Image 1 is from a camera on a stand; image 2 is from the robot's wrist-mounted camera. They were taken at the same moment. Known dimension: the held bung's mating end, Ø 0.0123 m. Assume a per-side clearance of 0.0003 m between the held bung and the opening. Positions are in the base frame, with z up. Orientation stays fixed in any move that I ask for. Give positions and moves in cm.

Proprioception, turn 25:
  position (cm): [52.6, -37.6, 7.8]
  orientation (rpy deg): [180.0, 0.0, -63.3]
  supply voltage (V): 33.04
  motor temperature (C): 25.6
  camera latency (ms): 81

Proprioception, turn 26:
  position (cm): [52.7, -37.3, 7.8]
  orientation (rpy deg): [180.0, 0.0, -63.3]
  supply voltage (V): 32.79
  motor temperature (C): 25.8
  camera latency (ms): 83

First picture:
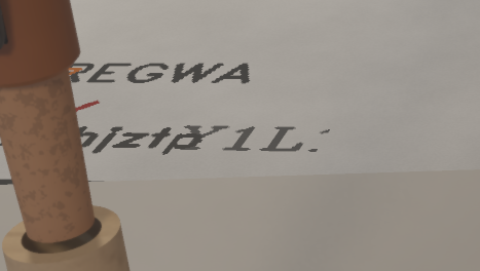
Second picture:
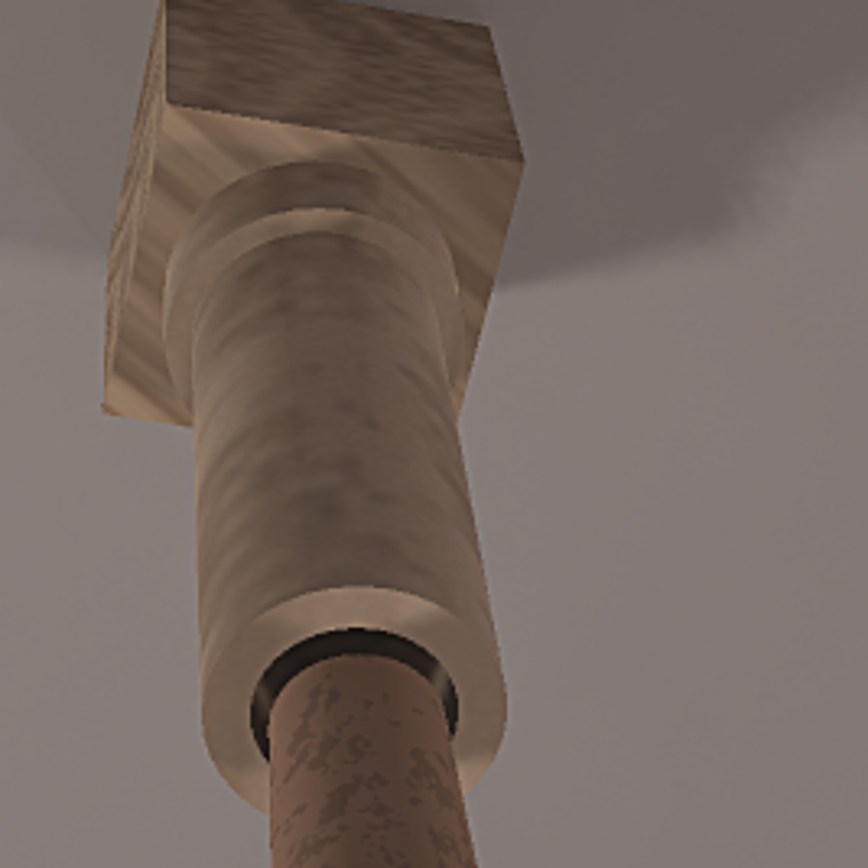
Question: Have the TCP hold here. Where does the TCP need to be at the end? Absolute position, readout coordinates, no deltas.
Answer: [52.7, -37.3, 7.8]

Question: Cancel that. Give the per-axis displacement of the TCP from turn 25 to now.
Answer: [0.1, 0.3, 0.0]

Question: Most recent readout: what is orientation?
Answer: [180.0, 0.0, -63.3]
